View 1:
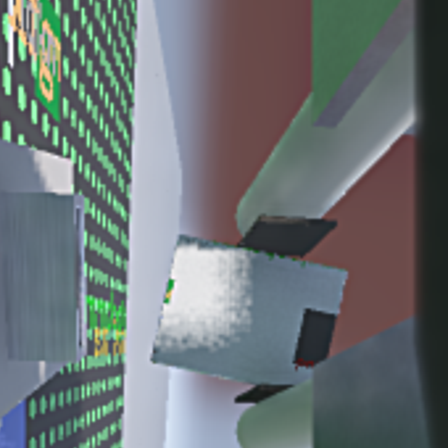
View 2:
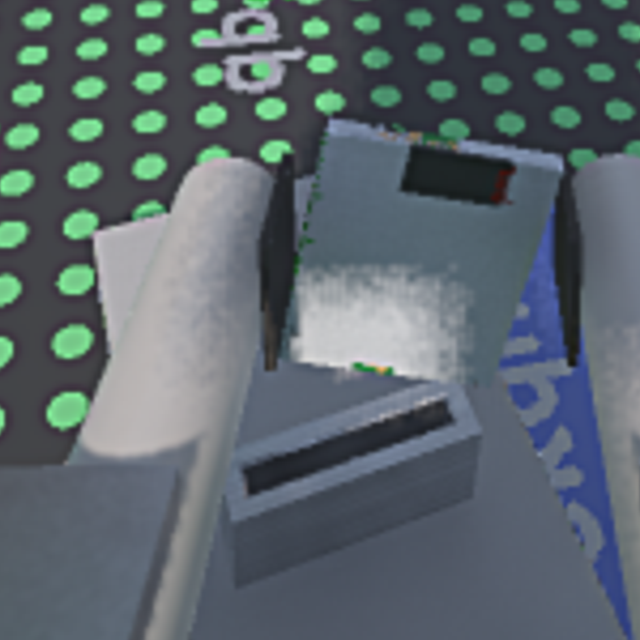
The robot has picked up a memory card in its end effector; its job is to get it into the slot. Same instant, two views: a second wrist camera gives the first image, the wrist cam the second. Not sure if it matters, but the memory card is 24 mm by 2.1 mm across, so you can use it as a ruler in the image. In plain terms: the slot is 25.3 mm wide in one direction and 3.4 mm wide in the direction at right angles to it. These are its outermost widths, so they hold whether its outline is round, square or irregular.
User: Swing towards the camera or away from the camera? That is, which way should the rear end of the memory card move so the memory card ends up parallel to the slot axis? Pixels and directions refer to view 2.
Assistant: Towards

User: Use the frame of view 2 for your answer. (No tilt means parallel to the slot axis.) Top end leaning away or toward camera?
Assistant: away

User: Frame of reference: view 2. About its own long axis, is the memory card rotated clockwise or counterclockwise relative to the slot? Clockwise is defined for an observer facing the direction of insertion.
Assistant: Clockwise

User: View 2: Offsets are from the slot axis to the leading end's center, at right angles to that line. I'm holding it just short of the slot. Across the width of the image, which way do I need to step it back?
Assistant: To the left.

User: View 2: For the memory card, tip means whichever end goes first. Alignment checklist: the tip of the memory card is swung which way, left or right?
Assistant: left

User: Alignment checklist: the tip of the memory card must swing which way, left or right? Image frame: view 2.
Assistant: right

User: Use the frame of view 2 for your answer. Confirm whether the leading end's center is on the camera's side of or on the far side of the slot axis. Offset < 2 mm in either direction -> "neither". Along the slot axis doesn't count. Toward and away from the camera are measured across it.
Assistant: neither

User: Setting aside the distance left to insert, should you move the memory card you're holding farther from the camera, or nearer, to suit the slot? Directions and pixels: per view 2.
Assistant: Farther
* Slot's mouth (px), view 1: [80, 280]
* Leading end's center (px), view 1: [164, 298]
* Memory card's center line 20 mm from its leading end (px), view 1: [269, 321]
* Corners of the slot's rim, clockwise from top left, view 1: [77, 208], [81, 208], [83, 345], [79, 348]
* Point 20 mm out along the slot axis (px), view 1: [184, 284]
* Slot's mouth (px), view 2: [351, 442]
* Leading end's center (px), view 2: [384, 366]
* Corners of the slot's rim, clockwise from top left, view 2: [242, 466], [444, 395], [455, 420], [249, 494]
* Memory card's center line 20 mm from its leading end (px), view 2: [421, 232]
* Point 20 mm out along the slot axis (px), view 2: [355, 333]
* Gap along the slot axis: 16.6 mm
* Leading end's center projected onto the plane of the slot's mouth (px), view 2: [378, 455]
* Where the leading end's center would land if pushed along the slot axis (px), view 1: [77, 295]
